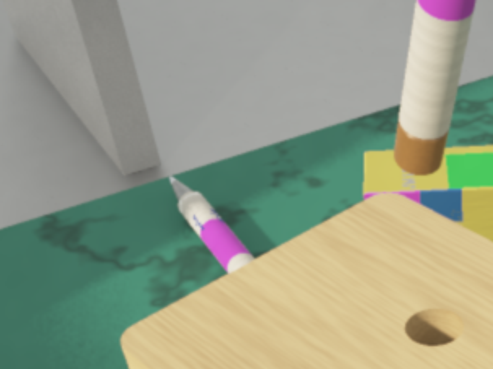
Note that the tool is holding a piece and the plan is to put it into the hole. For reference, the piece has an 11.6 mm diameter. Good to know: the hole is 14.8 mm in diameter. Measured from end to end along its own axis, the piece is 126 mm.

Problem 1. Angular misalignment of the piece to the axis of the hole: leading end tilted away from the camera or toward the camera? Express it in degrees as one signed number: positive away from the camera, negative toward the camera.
16
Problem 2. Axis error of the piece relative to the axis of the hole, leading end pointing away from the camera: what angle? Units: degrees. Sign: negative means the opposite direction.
16
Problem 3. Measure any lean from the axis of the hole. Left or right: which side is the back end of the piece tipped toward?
Right
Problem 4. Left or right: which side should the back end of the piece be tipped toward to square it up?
Left
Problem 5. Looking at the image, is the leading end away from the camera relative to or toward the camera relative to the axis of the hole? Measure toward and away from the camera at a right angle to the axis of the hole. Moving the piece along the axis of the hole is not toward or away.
Away
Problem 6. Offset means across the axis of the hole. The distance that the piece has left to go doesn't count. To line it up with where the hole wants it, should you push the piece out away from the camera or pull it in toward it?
Pull in
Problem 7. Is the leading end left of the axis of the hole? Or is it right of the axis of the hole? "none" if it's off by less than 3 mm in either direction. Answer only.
none
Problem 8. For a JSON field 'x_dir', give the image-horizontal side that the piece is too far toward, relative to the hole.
left
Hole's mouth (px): (434, 326)
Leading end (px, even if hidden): (417, 160)
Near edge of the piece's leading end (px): (417, 175)
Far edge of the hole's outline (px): (433, 308)
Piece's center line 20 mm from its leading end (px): (429, 95)
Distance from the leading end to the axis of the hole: 19.9 mm
